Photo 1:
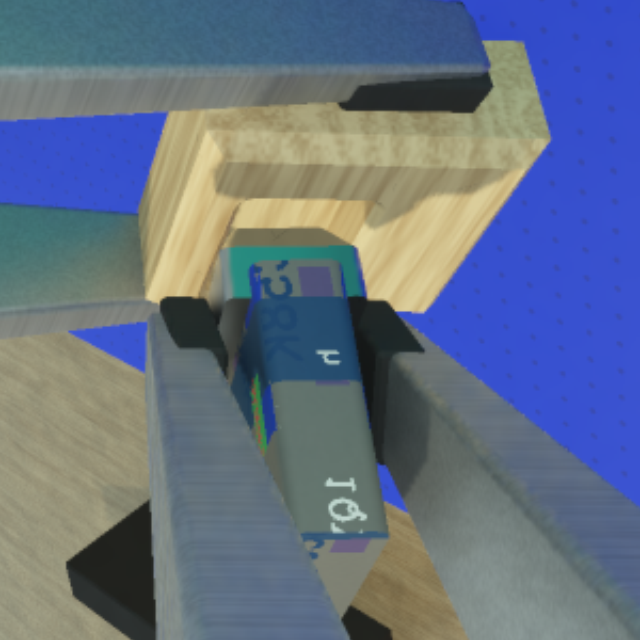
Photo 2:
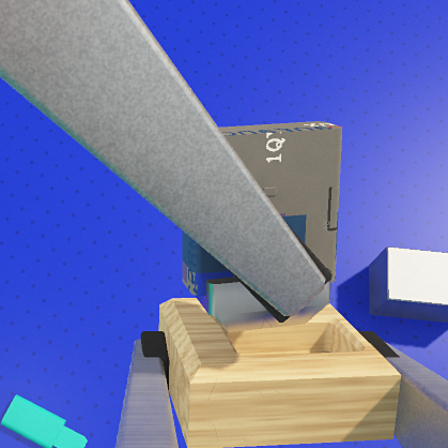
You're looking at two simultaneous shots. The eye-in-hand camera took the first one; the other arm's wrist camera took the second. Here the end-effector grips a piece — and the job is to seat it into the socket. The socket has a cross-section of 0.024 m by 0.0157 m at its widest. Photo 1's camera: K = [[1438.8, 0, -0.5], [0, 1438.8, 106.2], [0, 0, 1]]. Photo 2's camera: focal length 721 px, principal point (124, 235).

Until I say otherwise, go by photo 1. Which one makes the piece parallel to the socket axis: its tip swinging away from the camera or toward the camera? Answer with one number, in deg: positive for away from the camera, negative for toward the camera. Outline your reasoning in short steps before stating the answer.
If it were straight, the piece would be seen about 62° from end-on
It's seen about 60° from end-on
Its tail end leans 62 - 60 = 2° toward the camera, so its tip points away from the camera
Final answer: -2

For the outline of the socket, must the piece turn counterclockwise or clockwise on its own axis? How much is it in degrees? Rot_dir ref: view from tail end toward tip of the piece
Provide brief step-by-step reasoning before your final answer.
Across its tip, its midline runs from (223, 266) to (313, 265)
Matched to the socket, that would run from (223, 264) to (312, 267)
So it's rolled about 5° counterclockwise
Final answer: 5° clockwise

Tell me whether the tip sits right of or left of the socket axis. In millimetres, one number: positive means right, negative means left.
-2.3

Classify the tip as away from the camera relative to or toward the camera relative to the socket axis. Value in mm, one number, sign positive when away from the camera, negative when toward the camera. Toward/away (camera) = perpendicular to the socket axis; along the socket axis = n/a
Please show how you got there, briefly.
Photo 1: tip at (268, 265), socket at (287, 254)
Photo 2: tip at (257, 317), socket at (289, 334)
Let g be the gap along the axis, d the offset away from photo 1's camera, and s the offset to the right in photo 1
s ≈ -2.3 mm
In photo 1 it looks 0.9 mm out along the axis: 0.88 g + 0.47 d = 0.9
In photo 2 it looks -6.2 mm across the axis (right is positive): 0.79 d - 0.61 s = -6.2
Solving: g = 6.2 mm, d = -9.6 mm
Final answer: -9.6
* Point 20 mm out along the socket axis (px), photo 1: (311, 411)
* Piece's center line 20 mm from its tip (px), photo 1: (292, 430)
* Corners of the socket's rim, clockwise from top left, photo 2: (221, 321), (332, 317), (362, 349), (240, 353)
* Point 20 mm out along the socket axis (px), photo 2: (296, 239)
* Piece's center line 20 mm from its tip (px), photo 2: (259, 216)
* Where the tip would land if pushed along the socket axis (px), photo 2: (255, 346)
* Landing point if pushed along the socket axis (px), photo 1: (261, 218)

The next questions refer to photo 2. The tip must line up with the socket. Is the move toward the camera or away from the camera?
Away
